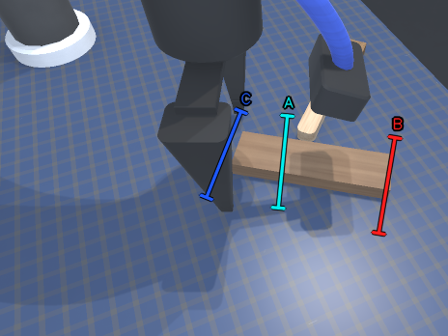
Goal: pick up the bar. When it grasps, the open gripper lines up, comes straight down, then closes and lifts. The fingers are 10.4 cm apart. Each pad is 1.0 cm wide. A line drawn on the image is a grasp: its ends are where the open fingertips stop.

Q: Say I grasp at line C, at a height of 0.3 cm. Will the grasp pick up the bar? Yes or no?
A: No
